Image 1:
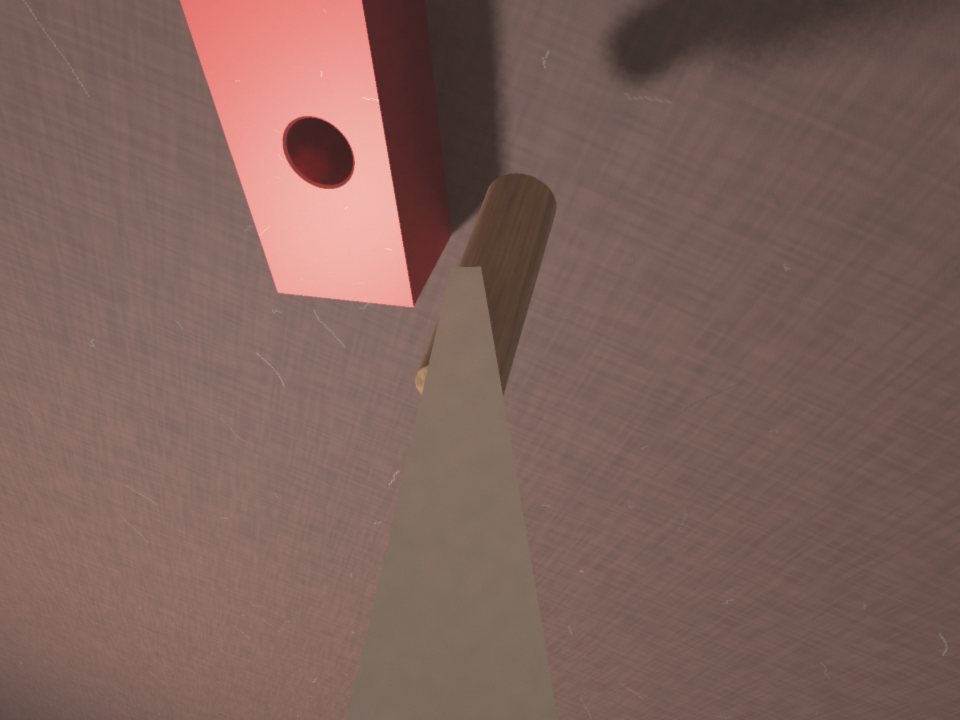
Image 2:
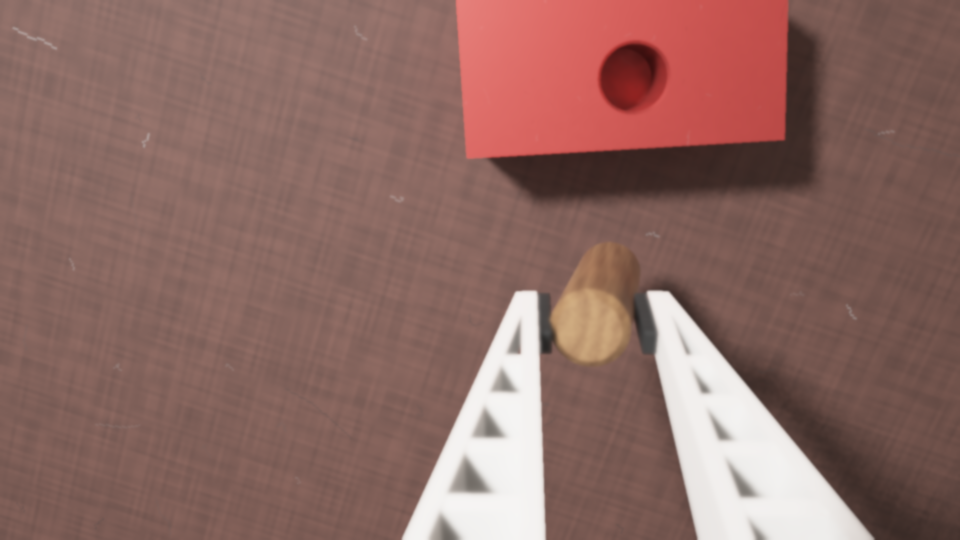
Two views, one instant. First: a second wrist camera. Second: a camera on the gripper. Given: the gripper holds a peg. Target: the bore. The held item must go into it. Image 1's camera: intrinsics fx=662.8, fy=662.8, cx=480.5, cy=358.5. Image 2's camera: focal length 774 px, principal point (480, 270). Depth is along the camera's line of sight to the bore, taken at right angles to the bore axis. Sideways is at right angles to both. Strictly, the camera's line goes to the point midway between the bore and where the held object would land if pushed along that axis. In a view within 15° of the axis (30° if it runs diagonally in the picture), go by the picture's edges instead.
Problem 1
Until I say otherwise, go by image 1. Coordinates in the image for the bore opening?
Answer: (318, 153)

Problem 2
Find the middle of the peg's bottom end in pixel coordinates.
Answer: (522, 198)

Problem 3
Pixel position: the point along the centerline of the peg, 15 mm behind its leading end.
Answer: (504, 251)

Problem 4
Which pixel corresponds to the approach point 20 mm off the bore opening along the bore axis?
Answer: (272, 202)

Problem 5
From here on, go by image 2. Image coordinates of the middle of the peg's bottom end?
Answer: (609, 270)

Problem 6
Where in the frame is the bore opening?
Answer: (634, 77)

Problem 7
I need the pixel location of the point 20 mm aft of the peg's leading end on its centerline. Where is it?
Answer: (602, 291)

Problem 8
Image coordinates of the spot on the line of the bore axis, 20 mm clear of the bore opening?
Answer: (648, 75)

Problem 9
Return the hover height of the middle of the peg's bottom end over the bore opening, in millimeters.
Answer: 1 mm

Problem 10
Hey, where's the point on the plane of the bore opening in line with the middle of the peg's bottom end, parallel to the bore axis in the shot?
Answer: (609, 269)

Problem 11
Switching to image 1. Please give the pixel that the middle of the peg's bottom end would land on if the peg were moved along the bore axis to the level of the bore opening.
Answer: (523, 195)

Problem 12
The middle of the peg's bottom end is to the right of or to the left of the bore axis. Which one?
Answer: Right

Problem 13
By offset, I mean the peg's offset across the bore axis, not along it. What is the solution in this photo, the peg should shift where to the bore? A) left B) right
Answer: A

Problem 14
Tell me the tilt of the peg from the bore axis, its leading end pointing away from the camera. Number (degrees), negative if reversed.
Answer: -9

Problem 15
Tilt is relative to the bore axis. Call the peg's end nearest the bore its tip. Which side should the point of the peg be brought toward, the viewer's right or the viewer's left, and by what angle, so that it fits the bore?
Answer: The viewer's right, 5°

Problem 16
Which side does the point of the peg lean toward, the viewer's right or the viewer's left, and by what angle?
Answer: The viewer's left, 5°

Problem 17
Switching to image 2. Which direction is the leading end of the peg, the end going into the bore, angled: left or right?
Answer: right

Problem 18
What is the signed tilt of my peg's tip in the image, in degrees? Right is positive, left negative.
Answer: 10°
